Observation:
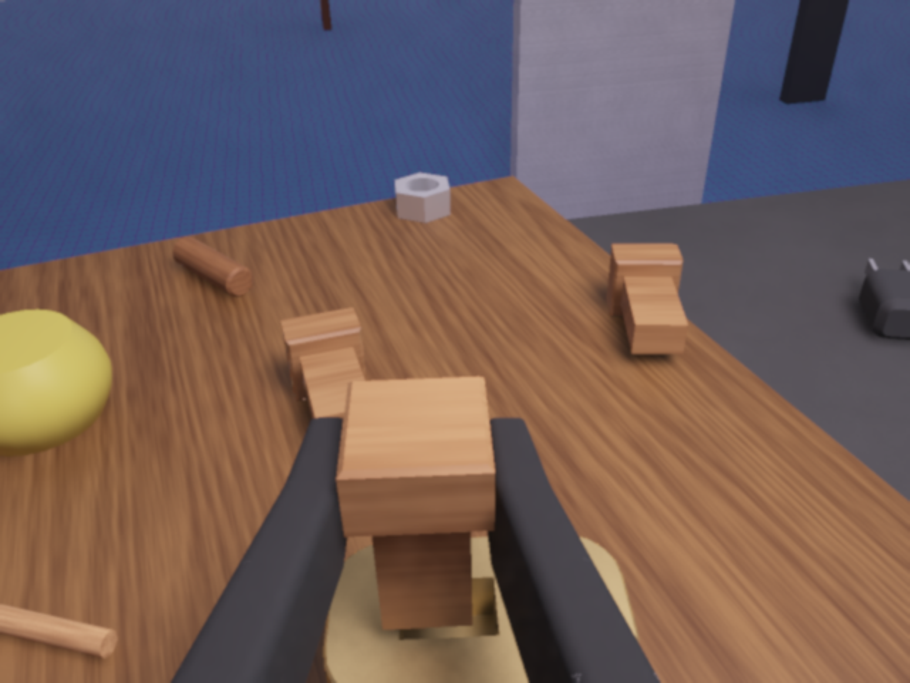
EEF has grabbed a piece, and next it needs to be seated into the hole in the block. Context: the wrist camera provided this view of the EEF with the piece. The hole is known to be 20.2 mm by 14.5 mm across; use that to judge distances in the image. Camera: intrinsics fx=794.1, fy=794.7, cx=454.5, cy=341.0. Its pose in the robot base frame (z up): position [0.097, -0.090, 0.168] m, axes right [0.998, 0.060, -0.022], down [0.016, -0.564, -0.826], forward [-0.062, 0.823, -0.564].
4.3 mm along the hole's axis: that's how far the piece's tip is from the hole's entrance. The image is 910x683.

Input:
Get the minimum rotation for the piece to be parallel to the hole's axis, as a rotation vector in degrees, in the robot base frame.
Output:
[0, 0, 0]
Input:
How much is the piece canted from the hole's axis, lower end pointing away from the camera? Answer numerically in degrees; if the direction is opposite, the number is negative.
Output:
0
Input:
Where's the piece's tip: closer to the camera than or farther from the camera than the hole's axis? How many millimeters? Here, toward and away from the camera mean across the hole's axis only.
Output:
Closer, 2 mm
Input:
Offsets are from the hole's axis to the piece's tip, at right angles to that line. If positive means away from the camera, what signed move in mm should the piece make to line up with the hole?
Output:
+2 mm
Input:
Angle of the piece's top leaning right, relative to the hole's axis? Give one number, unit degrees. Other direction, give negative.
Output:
0
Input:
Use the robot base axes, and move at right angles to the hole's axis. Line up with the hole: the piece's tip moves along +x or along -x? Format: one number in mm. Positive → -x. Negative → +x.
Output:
-4
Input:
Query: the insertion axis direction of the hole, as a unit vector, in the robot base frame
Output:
[0.00, 0.00, -1.00]
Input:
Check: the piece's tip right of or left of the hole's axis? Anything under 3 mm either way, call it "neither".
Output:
Left
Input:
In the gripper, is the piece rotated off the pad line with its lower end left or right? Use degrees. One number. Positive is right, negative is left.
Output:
3
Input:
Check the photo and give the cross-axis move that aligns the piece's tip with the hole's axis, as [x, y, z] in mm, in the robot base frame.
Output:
[4.0, 2.2, 0.0]
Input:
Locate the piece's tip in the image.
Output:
(427, 602)
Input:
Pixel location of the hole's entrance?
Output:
(448, 607)
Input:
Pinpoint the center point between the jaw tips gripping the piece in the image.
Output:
(418, 462)
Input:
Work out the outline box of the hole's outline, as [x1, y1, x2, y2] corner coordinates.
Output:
[399, 576, 499, 640]
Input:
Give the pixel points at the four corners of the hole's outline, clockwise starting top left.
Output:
(400, 581), (494, 576), (499, 635), (399, 640)
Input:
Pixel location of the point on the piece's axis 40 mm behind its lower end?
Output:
(417, 455)
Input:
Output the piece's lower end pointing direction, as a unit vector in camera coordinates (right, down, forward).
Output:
[0.02, 0.82, 0.57]
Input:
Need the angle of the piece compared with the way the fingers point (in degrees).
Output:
83°
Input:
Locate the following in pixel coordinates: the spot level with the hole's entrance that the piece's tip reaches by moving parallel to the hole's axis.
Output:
(428, 615)
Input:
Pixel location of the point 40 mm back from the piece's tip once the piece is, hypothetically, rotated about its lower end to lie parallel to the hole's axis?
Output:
(417, 454)
